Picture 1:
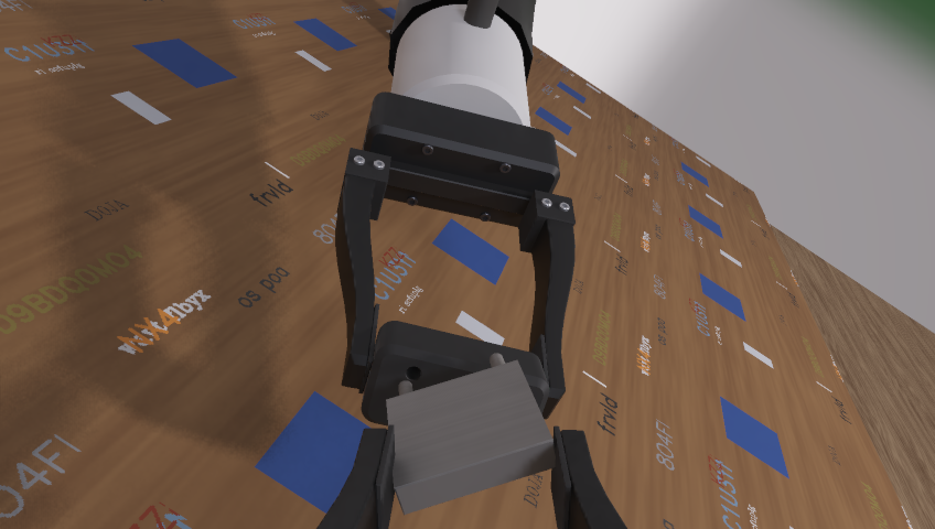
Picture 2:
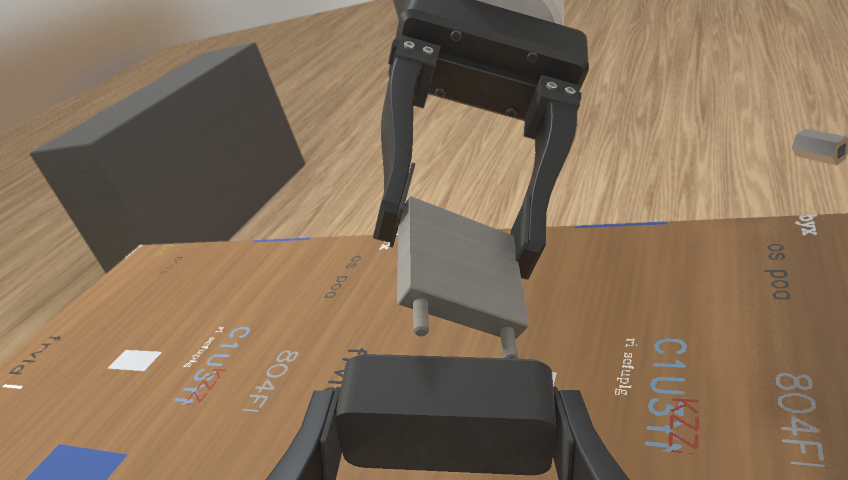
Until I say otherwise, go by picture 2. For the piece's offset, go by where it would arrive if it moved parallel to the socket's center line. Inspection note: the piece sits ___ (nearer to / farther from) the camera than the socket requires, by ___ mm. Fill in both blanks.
Nearer to, 5.2 mm
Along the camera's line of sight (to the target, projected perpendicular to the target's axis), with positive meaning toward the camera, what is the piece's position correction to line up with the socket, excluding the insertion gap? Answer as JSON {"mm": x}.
{"mm": -5.2}
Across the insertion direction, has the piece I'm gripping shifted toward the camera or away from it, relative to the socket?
It has shifted toward the camera.
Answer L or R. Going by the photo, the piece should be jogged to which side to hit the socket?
L
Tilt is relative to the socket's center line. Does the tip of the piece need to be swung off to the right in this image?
No.
